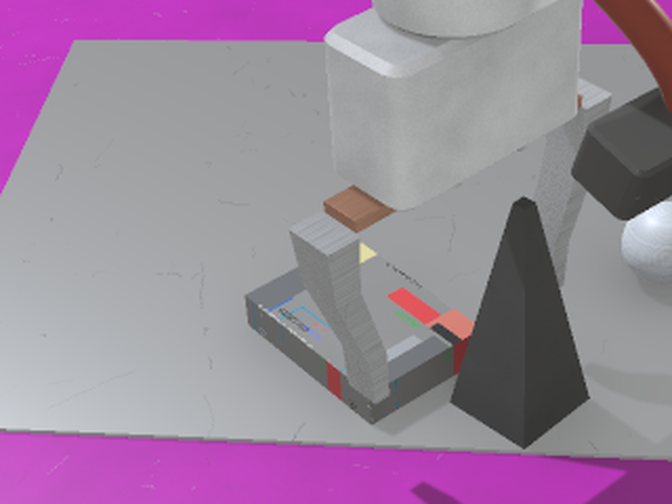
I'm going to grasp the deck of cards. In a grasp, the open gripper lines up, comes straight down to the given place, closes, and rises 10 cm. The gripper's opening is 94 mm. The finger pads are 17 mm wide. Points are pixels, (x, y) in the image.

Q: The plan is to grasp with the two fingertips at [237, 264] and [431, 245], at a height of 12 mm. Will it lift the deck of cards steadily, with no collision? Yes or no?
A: No
